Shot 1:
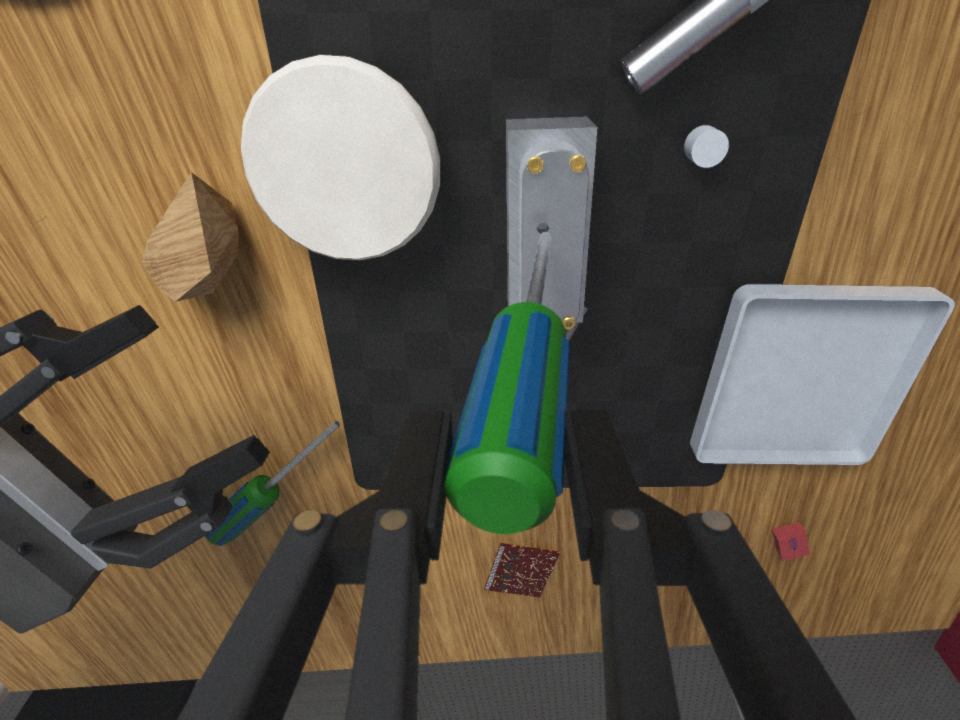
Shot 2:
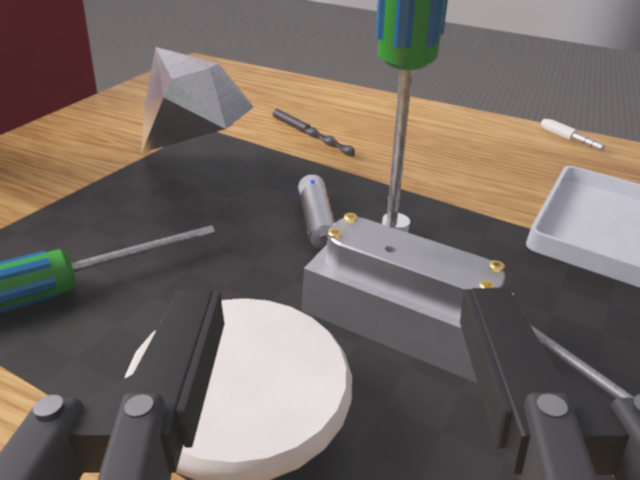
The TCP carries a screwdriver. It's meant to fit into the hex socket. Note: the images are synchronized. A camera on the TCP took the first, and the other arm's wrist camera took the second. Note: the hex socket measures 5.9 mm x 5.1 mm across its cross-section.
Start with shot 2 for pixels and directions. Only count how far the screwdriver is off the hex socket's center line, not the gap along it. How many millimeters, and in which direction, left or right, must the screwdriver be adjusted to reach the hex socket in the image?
1.2 mm, right

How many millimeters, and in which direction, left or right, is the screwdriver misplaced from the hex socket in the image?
1.2 mm, left

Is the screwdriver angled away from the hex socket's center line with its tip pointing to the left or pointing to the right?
right

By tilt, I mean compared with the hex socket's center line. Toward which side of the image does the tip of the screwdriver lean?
Right

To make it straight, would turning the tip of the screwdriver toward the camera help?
Yes

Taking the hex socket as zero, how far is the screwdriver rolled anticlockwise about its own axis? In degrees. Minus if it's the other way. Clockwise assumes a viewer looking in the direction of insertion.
0
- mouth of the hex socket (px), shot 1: x=542, y=228
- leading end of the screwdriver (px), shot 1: x=545, y=236
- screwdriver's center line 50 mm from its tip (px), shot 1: x=536, y=286
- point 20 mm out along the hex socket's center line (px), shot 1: x=547, y=244
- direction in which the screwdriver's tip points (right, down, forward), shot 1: [0.16, -0.54, 0.83]
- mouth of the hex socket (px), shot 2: x=390, y=249
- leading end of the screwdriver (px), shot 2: x=391, y=225
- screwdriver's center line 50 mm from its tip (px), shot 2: x=400, y=133
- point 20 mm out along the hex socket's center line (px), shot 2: x=396, y=214
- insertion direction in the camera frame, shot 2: [-0.06, 0.83, 0.55]
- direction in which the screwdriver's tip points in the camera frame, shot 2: [0.02, 0.75, 0.66]
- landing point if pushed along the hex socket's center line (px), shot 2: x=387, y=248
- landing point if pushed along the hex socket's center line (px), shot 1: x=542, y=226

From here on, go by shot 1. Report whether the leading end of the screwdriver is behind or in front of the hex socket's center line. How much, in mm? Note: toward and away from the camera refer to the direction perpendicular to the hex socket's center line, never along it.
in front, 1.2 mm

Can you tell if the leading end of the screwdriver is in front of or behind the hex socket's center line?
in front
